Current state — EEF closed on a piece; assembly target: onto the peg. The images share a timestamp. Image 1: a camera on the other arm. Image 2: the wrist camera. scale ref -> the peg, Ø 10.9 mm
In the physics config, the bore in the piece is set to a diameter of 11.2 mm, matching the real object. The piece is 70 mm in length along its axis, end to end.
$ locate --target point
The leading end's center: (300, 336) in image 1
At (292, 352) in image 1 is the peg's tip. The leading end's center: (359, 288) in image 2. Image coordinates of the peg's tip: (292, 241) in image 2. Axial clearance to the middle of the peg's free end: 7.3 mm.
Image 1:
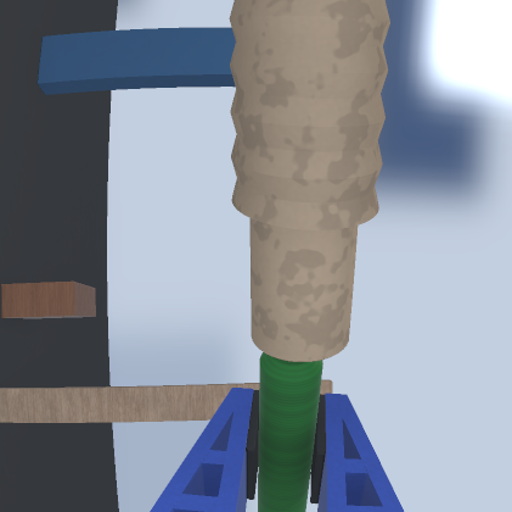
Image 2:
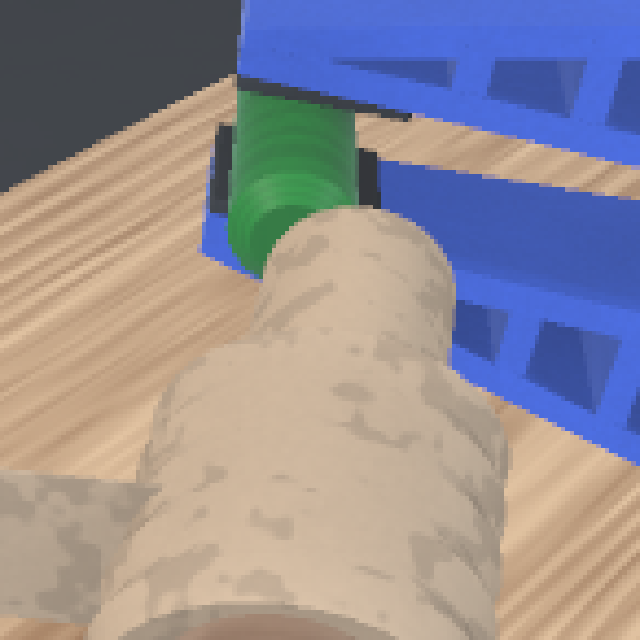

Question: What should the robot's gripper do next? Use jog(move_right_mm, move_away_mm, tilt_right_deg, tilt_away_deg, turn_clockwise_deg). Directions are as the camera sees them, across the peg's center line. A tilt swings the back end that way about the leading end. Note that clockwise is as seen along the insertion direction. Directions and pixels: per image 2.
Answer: jog(-5.3, 0.0, 6, 0, 0)
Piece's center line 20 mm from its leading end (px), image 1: (304, 210)
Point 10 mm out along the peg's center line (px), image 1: (295, 302)
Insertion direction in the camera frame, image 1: [-0.03, 0.81, 0.59]
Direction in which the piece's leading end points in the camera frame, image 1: [-0.01, 0.87, 0.50]
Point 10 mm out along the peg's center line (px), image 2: (291, 306)
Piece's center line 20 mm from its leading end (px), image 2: (332, 436)
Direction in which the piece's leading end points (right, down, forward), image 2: [0.15, -0.61, 0.78]
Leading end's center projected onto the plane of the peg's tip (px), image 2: (358, 241)
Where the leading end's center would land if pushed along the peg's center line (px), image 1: (297, 372)
